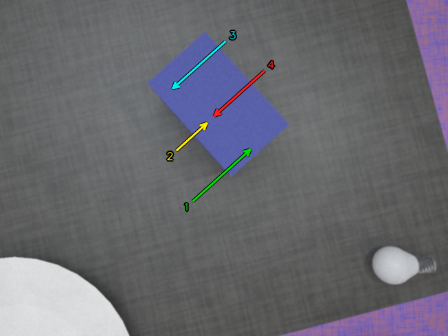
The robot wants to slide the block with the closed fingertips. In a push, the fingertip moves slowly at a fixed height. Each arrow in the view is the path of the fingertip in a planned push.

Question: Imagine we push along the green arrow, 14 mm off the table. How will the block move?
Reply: It slides, and turns counterclockwise by about 30° (seen from above).
